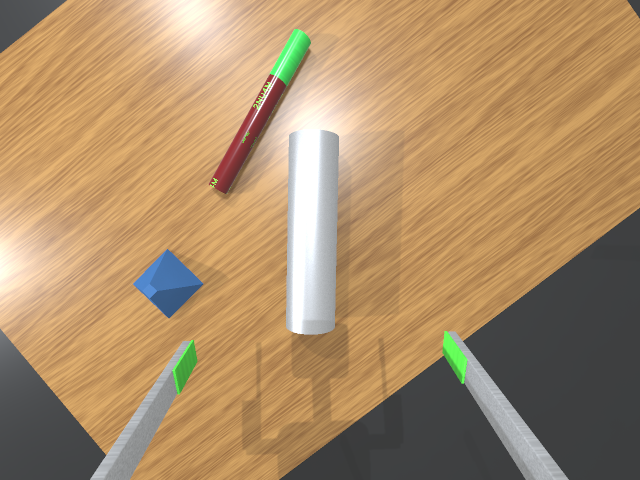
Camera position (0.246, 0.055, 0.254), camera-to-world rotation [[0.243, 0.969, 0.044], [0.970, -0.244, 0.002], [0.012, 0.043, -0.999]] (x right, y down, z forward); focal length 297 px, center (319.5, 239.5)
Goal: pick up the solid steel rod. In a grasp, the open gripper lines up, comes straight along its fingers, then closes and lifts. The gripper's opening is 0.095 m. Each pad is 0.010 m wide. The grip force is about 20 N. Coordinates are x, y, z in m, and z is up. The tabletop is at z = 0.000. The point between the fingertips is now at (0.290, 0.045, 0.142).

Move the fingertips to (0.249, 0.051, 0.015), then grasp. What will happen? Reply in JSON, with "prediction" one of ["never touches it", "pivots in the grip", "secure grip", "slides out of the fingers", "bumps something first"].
{"prediction": "secure grip"}

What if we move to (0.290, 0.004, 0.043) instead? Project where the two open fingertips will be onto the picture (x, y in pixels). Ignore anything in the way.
(196, 307) and (328, 302)

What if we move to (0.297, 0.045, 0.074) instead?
(243, 315) and (398, 309)
